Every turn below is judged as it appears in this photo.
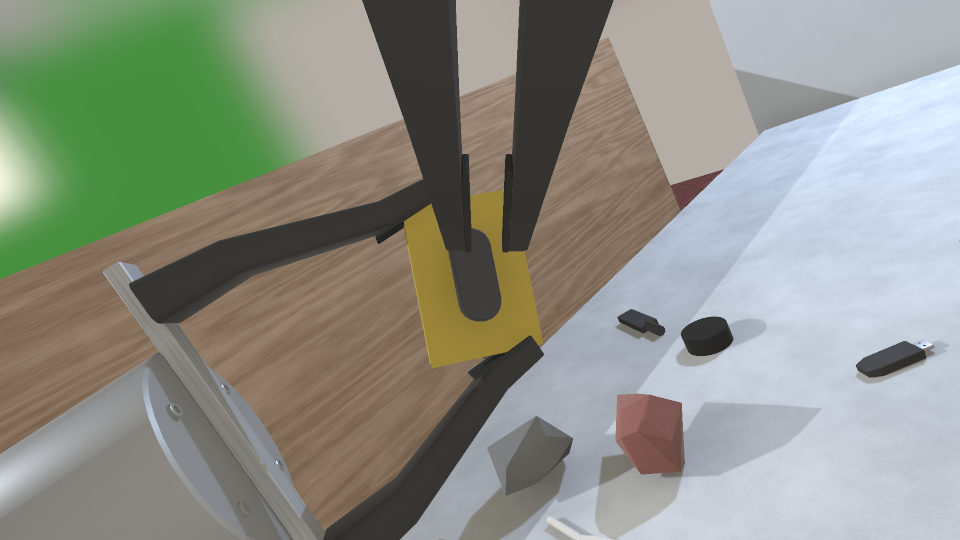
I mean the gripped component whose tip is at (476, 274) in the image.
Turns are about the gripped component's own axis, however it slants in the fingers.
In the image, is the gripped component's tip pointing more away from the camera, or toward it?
Toward

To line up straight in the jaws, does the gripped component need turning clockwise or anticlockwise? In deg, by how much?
Anticlockwise, 23.7°
